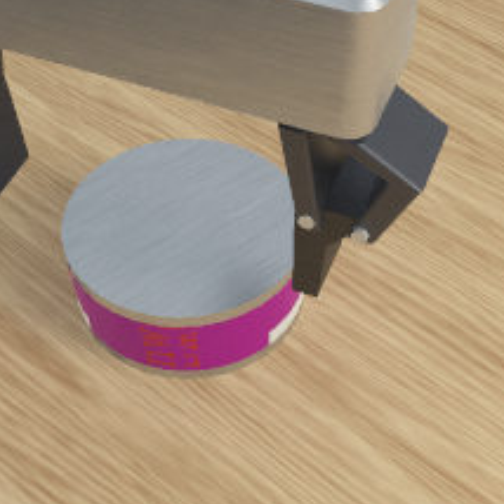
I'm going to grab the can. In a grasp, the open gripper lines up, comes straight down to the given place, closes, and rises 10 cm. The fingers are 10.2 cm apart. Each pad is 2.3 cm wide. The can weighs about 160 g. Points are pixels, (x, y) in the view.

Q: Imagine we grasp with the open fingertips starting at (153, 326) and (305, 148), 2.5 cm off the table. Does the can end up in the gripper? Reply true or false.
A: false
